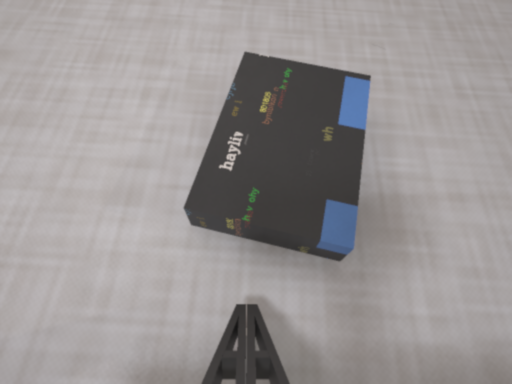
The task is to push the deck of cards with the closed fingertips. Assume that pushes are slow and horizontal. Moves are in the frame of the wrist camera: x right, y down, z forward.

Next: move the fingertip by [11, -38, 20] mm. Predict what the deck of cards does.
It slides along with almost no turn.
